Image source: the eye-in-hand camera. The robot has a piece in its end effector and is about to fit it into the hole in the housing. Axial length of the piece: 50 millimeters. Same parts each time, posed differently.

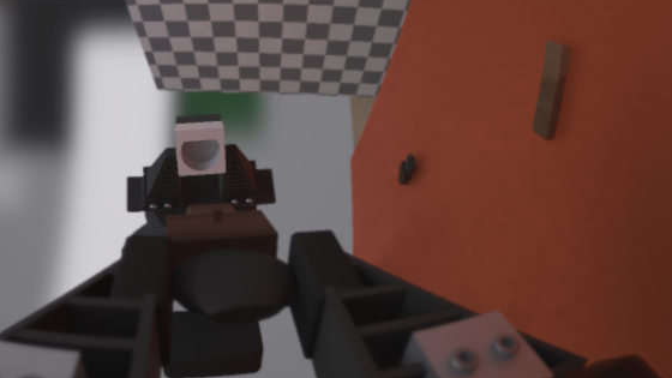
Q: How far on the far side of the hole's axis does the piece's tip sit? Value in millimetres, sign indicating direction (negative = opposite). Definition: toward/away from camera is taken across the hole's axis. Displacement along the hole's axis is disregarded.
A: 1
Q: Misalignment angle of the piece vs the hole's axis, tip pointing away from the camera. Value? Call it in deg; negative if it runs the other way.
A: 8
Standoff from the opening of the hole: 52 mm

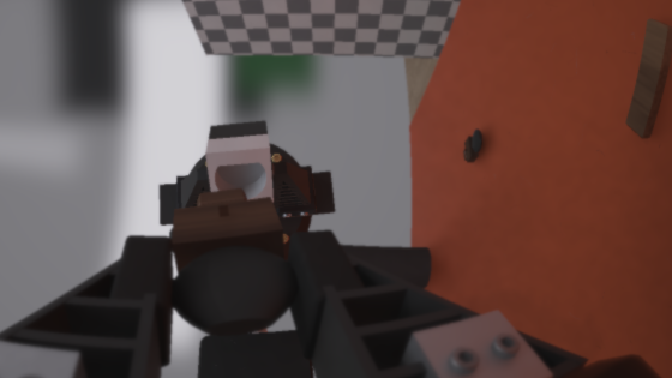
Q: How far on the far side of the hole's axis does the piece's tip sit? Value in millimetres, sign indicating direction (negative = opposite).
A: 1
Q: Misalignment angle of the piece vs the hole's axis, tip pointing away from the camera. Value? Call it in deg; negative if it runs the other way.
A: 6
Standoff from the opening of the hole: 13 mm

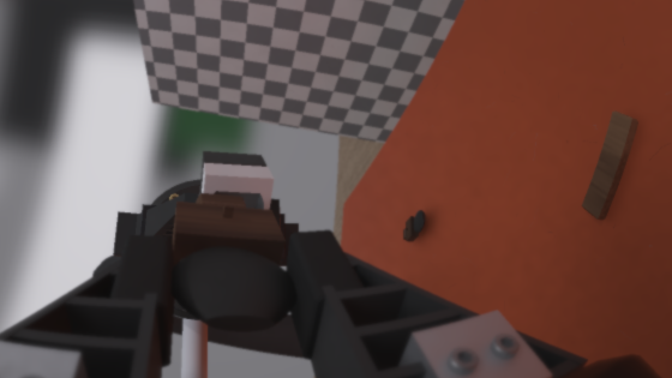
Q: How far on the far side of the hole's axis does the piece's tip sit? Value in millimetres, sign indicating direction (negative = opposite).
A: -2
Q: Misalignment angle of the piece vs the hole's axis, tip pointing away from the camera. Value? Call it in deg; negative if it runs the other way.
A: 0
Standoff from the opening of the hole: 0 mm

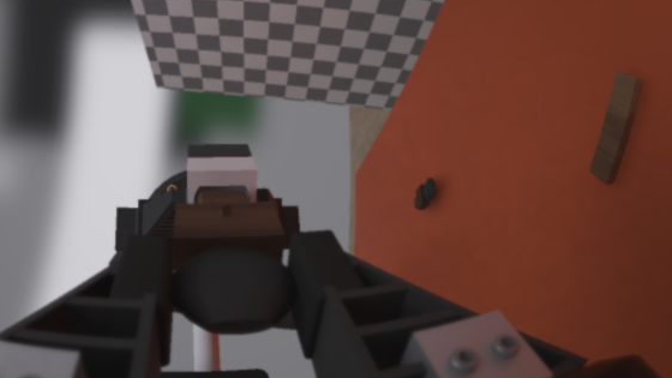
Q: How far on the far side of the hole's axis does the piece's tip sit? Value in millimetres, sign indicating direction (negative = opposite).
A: 0
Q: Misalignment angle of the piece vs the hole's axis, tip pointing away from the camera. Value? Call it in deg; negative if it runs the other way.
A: 0
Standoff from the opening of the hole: 1 mm

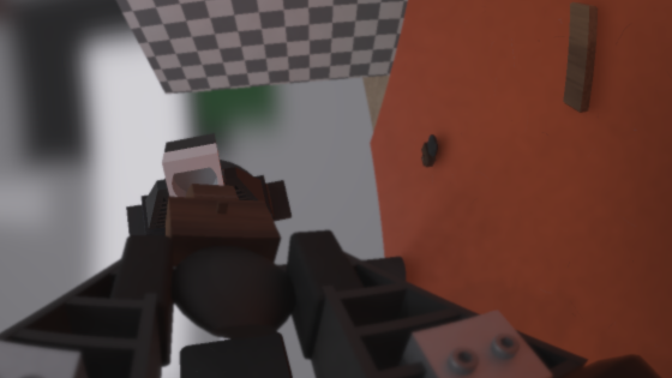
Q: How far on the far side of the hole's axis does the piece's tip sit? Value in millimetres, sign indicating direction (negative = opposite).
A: -8
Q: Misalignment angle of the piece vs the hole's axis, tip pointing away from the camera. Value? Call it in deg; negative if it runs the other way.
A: -4
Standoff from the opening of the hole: 27 mm

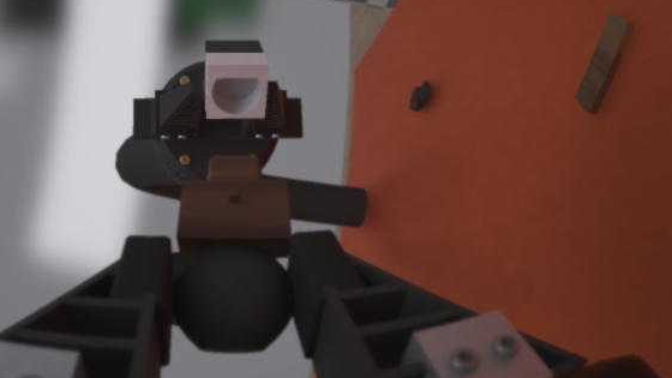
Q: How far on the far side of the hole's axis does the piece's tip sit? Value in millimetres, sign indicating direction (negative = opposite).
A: 5
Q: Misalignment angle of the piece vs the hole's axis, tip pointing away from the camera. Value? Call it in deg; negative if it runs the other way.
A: -9
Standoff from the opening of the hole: 31 mm
